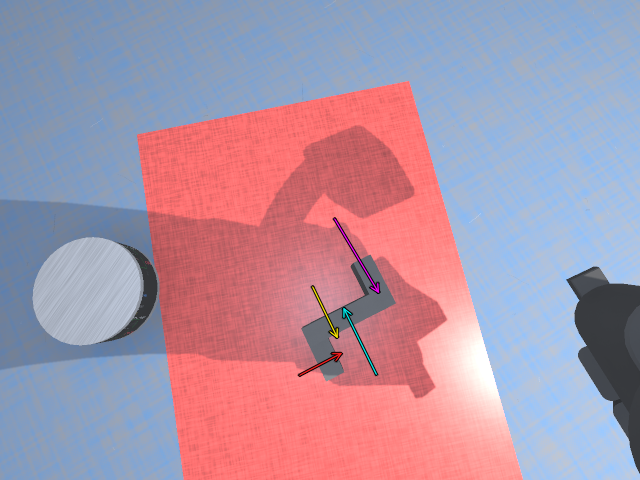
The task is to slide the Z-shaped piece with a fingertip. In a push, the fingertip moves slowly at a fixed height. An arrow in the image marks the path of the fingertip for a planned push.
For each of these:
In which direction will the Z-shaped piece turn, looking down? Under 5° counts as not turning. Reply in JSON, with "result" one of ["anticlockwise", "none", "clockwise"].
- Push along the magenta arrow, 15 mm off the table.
{"result": "clockwise"}
